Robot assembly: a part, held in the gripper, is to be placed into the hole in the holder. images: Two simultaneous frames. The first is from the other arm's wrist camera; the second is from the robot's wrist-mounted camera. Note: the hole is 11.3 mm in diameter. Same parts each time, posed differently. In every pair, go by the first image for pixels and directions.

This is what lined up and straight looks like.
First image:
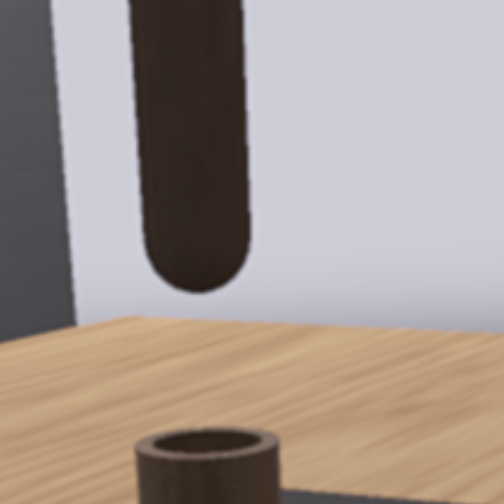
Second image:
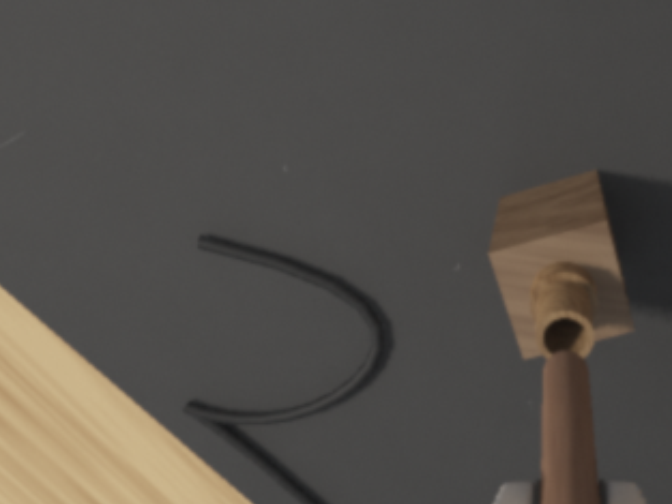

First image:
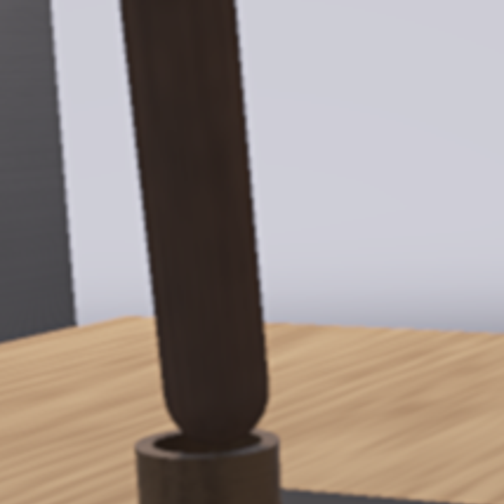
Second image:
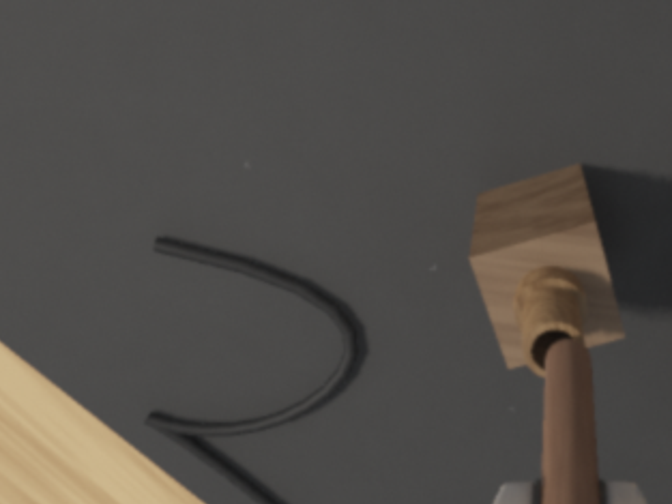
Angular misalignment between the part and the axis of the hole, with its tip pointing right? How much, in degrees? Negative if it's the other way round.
3
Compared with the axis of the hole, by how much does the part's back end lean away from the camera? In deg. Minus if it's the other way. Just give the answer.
2
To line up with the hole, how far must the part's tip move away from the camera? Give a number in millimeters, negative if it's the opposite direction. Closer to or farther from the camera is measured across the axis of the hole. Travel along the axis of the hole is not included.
3.0
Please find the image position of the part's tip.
[221, 443]
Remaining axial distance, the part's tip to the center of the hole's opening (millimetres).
0.4 mm

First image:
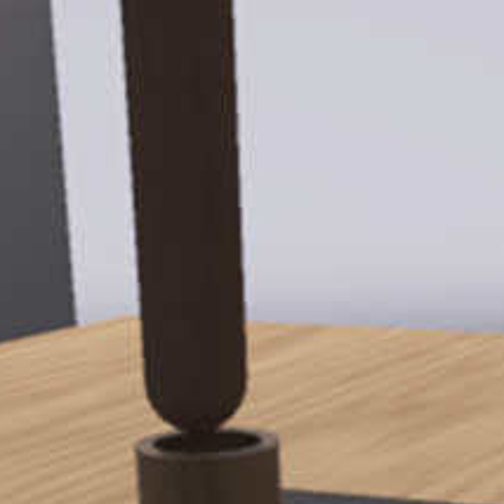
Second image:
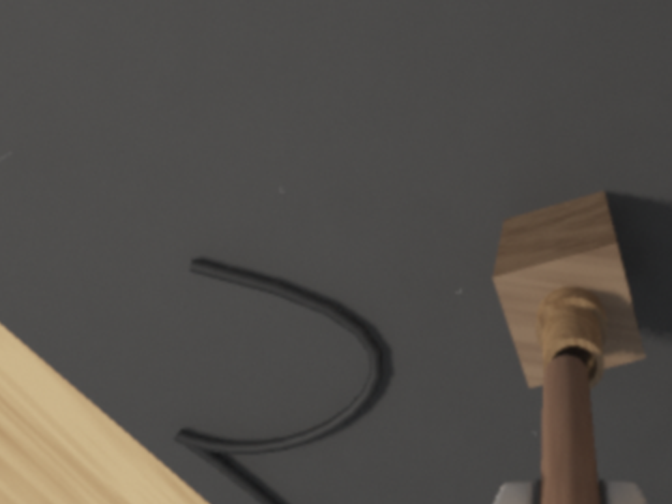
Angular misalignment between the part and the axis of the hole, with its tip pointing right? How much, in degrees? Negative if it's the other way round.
0
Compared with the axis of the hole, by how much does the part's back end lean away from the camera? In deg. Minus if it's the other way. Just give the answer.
0
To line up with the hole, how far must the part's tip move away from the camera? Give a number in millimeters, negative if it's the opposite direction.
-1.7
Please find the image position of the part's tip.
[198, 431]
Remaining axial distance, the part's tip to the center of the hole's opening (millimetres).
0.7 mm
